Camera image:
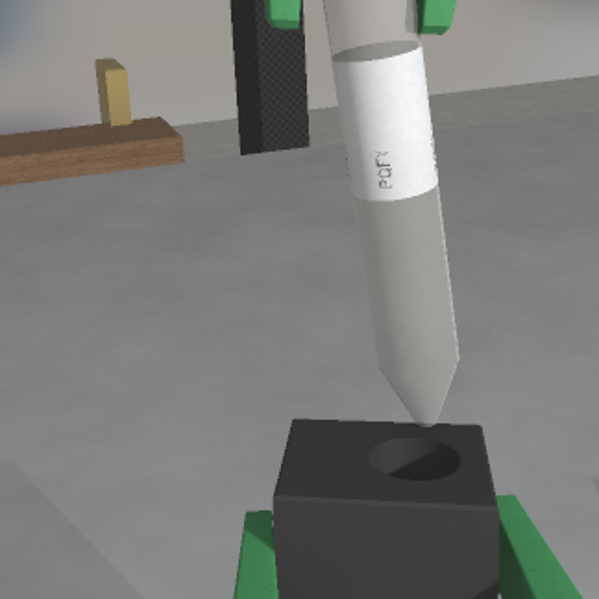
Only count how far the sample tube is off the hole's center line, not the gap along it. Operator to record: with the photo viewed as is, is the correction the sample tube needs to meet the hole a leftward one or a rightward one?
Leftward
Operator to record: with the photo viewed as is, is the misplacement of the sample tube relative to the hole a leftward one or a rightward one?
Rightward
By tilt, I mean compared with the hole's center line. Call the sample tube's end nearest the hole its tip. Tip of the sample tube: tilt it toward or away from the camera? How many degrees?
Toward, 8°
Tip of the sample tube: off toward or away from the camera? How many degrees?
Away, 8°
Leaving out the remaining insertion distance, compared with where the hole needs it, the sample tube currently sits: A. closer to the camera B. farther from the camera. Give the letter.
B
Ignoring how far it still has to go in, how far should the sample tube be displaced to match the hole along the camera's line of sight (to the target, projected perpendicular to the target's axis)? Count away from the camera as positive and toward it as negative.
-12 mm
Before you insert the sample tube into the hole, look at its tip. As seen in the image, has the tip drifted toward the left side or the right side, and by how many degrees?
The right side, 6 degrees
